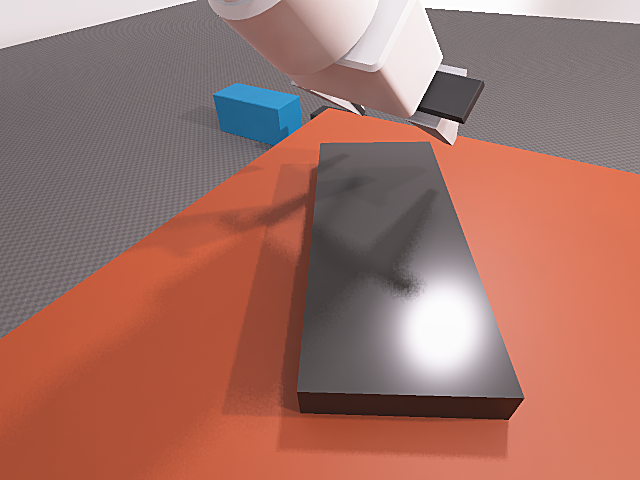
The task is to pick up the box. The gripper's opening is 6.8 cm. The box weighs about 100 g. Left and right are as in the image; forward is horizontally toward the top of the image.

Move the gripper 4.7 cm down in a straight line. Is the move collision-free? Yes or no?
No
